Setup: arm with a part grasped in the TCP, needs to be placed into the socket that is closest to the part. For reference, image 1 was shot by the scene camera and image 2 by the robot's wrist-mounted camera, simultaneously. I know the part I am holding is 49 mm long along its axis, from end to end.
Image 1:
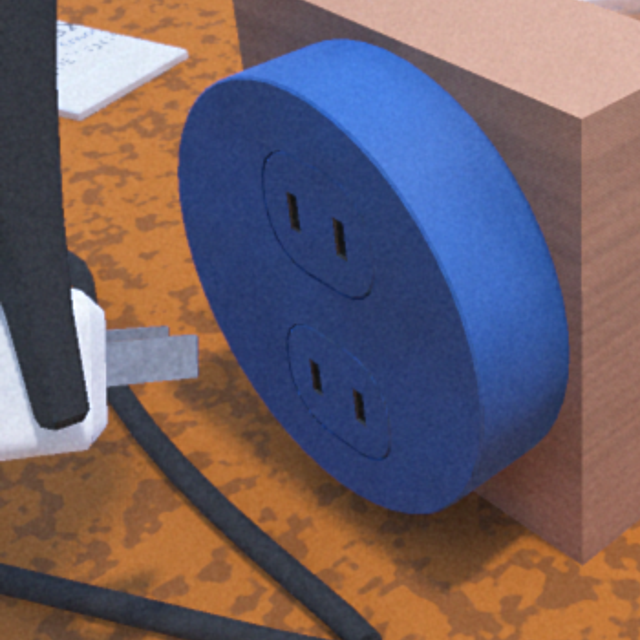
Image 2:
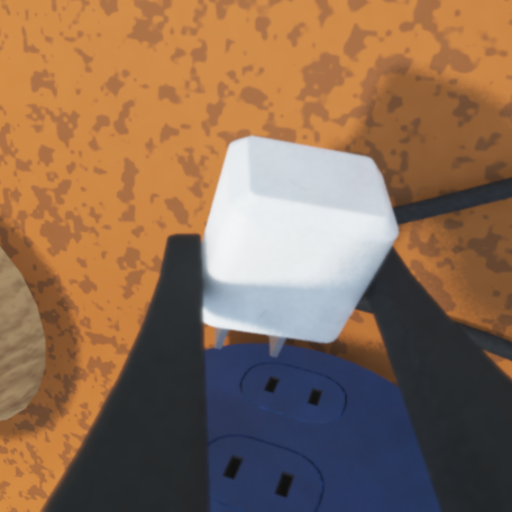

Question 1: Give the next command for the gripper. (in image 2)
Swing the part's rear end 11° left and 20° to the far side, pivoting on its tip. Turn it 22° clockwise, as seen from its rear end. Move the part 7 mm right and 6 mm to the near side. Then guide it straight in.

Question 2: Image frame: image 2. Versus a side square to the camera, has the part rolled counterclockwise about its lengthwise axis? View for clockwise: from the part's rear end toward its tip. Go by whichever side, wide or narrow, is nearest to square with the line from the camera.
yes
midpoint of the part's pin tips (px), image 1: x=182, y=350
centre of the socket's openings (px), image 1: x=316, y=225
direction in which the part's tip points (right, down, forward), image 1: [0.81, -0.03, 0.59]
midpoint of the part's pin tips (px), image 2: x=245, y=342
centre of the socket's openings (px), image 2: x=258, y=475
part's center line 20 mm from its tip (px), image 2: x=269, y=284
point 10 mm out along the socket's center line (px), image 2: x=263, y=442
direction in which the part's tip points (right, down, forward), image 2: [-0.18, 0.70, 0.69]
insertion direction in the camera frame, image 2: [-0.07, 0.92, 0.40]
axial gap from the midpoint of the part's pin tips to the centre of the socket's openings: 32 mm
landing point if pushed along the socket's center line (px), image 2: x=231, y=453
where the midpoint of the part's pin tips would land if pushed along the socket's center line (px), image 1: x=348, y=263
